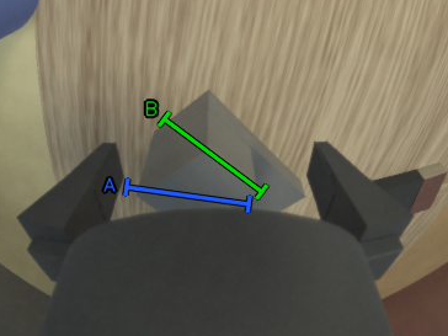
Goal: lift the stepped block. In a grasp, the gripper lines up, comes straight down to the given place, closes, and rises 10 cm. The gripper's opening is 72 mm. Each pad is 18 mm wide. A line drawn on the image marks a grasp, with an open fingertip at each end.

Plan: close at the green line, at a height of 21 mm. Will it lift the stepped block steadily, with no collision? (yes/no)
yes
